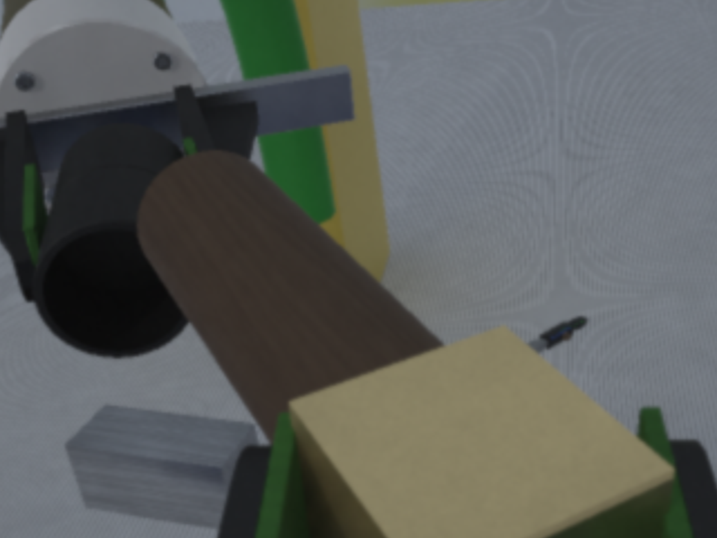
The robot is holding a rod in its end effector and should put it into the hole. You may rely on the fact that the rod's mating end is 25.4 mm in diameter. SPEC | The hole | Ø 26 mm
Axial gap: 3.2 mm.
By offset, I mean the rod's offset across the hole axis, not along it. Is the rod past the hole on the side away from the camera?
No
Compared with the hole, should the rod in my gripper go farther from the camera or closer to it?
It should go farther from the camera.
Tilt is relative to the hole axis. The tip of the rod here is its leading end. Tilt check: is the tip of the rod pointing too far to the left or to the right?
left
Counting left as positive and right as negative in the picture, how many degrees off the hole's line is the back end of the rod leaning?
-16°
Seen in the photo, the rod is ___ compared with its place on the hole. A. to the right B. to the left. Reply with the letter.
A
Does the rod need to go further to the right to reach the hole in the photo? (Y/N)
N
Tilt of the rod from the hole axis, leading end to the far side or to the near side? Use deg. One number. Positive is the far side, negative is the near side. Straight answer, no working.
3
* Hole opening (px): (117, 292)
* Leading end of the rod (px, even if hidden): (205, 214)
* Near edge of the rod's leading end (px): (206, 157)
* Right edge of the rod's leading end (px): (261, 210)
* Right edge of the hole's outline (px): (188, 293)
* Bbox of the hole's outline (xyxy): [43, 229, 188, 351]
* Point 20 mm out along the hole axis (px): (111, 351)
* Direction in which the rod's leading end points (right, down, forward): [-0.48, -0.43, 0.77]
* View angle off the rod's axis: 29 degrees
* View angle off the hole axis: 30 degrees
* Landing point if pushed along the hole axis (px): (204, 206)
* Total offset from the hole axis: 23.7 mm
